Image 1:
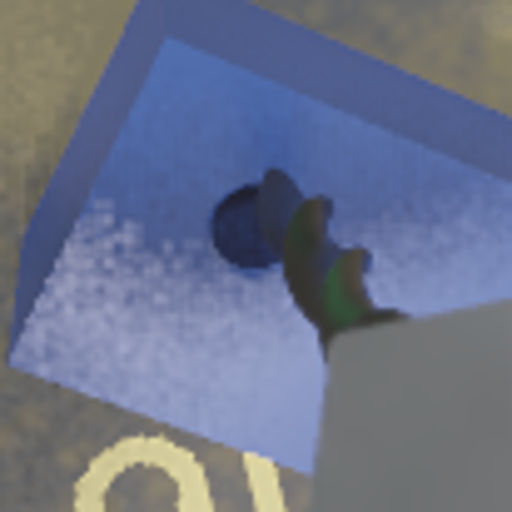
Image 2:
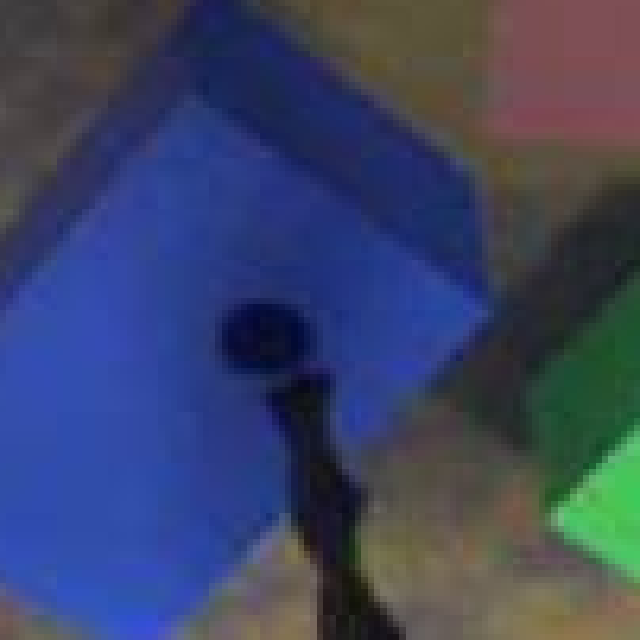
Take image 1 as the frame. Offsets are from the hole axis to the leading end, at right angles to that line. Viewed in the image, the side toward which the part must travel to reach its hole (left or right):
Left

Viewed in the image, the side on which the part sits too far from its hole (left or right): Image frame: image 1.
Right

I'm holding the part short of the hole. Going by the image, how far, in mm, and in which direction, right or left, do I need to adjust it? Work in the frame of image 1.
3.7 mm, left

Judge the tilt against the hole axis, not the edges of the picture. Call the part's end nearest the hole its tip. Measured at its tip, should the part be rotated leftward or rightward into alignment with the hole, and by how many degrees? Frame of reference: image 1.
Rightward, 4°

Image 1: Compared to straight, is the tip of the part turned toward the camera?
No

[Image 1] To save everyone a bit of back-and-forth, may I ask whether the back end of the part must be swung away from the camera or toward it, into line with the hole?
Away

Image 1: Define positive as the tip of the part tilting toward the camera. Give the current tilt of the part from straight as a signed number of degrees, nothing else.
-9

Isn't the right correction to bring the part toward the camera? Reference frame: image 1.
No
